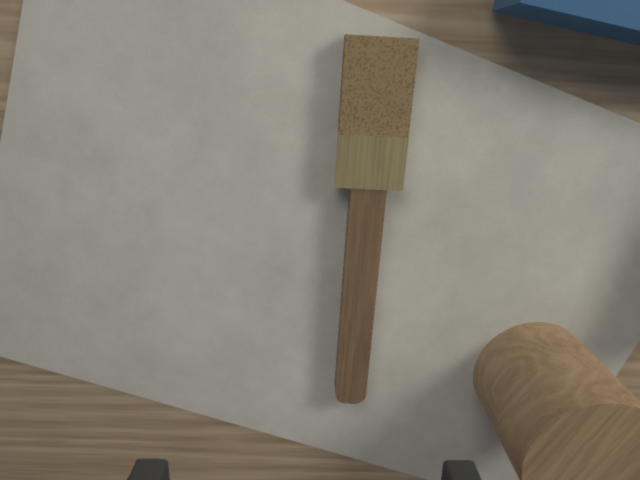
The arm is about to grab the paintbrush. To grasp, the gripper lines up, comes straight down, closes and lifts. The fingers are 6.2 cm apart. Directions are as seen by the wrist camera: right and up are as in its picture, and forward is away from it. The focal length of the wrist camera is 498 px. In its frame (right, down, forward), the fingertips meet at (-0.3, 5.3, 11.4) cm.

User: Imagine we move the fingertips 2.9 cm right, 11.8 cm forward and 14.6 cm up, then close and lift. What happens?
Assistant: It's held firmly, and lifts cleanly.

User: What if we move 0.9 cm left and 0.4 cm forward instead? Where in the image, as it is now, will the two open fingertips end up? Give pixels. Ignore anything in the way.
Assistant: (138, 463) and (400, 464)

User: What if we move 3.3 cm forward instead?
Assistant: (203, 419) and (414, 421)

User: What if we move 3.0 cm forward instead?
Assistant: (200, 423) and (416, 424)
